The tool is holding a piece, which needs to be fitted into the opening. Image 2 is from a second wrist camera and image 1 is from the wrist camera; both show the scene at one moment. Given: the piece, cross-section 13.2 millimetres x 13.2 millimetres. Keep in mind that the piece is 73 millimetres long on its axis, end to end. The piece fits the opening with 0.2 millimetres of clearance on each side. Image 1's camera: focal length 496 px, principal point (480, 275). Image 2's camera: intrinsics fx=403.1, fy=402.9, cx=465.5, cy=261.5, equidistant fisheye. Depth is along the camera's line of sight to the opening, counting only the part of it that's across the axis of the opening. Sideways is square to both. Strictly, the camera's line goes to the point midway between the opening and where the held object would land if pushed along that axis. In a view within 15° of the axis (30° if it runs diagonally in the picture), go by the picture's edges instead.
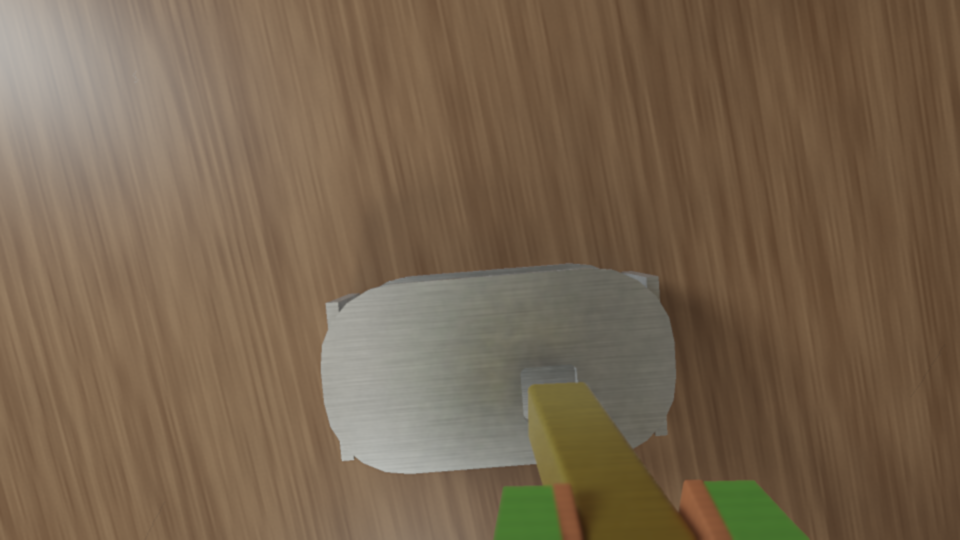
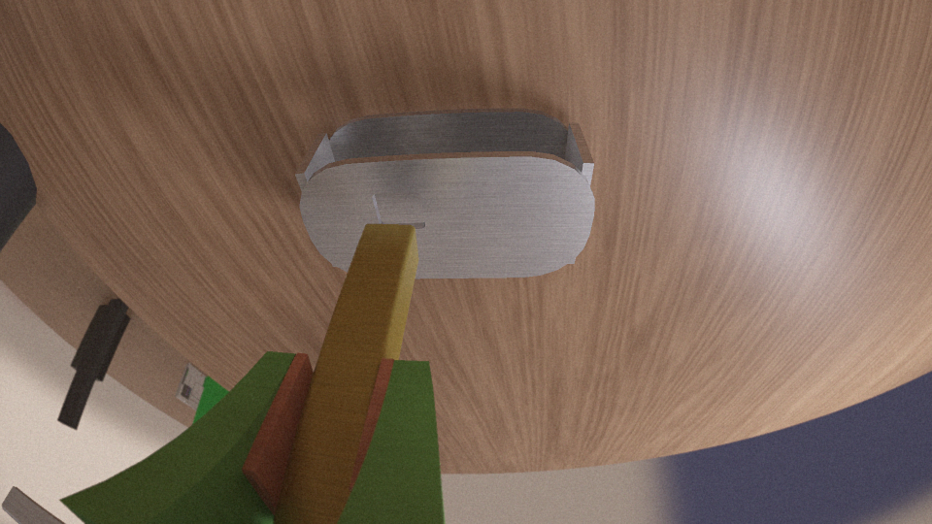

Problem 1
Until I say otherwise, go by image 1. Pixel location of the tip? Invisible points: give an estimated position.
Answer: (557, 410)

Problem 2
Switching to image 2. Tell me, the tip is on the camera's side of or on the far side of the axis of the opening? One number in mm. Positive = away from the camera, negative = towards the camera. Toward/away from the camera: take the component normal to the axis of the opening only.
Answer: -0.1

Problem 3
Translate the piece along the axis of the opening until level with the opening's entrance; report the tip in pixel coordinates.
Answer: (399, 211)

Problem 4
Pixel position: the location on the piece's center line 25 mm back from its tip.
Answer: (371, 318)

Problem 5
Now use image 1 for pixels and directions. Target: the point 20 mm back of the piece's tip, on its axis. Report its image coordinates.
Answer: (578, 455)

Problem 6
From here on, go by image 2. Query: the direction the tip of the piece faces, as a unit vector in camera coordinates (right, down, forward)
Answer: [0.07, -0.70, 0.71]

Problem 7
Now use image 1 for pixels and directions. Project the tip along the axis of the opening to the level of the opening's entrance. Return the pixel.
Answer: (550, 394)

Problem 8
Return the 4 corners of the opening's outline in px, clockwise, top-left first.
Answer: (520, 368), (576, 364), (579, 418), (524, 423)

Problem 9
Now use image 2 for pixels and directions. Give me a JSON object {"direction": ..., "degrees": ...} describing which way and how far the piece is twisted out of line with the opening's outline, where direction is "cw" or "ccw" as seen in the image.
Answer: {"direction": "cw", "degrees": 2.8}

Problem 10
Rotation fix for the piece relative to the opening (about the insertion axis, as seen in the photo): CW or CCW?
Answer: CCW

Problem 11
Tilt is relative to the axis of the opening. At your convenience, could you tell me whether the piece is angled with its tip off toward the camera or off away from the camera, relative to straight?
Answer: Away

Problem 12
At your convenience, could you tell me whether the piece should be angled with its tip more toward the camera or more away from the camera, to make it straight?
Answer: Toward

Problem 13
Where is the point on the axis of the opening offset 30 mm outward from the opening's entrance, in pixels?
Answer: (381, 298)

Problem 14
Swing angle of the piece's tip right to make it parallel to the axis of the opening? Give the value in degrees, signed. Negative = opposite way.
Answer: -3.1

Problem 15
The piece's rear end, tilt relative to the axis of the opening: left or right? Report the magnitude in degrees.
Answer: 3.1 degrees left

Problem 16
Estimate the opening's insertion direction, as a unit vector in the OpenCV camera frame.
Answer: [0.03, -0.75, 0.66]

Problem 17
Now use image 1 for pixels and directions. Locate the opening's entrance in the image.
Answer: (550, 393)

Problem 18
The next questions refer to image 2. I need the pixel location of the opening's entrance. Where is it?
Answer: (399, 211)

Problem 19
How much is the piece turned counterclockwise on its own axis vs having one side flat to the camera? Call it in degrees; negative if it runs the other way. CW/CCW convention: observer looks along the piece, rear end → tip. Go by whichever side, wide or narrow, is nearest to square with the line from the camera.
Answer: 19.3

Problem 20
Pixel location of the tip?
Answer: (392, 241)

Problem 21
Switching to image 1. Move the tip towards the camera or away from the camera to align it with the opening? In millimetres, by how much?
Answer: 0.1 mm towards
